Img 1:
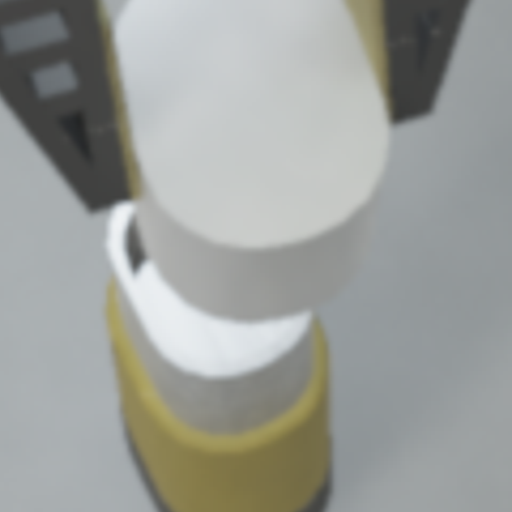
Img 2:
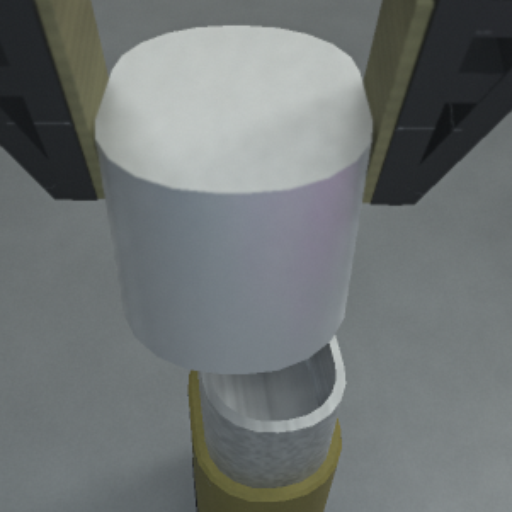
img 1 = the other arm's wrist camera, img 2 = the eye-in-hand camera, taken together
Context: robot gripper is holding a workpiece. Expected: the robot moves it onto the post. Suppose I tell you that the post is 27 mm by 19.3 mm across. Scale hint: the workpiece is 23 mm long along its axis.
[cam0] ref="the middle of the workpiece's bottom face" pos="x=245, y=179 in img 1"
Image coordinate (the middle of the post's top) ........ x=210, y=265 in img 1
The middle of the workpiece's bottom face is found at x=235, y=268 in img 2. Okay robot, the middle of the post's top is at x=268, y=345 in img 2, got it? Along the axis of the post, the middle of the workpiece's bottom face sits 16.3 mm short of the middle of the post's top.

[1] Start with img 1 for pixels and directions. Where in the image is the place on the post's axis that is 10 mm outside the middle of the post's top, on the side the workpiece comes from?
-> x=206, y=224
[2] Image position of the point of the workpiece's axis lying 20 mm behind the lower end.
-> x=248, y=103
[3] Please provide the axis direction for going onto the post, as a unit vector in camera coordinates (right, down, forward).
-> [0.00, 0.60, 0.80]
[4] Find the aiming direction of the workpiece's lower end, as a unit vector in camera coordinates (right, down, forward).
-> [-0.05, 0.52, 0.85]
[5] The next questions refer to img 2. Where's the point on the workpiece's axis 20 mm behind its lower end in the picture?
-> x=234, y=118
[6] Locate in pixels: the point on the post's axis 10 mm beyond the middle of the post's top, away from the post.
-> x=272, y=299
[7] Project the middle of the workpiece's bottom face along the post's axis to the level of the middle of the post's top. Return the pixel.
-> x=233, y=347
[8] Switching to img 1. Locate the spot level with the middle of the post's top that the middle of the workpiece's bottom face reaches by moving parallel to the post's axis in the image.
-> x=249, y=248
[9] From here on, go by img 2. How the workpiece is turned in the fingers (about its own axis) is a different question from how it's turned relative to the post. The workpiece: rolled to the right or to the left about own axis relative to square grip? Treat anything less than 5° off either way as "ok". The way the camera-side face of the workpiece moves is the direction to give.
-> ok
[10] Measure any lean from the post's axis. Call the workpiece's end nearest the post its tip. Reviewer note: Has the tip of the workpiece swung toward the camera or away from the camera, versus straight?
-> The tip has swung 6° toward the camera.
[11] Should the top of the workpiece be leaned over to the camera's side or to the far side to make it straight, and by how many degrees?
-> To the camera's side, 6 degrees.
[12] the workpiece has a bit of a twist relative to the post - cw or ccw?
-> cw
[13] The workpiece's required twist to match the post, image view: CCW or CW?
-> CCW
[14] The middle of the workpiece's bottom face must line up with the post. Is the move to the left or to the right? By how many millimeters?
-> right, 4.8 mm
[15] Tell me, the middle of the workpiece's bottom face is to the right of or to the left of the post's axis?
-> left
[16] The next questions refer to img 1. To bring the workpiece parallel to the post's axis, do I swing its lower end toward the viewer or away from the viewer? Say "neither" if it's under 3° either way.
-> toward
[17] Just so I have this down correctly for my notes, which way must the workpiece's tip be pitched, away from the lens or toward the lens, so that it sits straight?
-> Toward
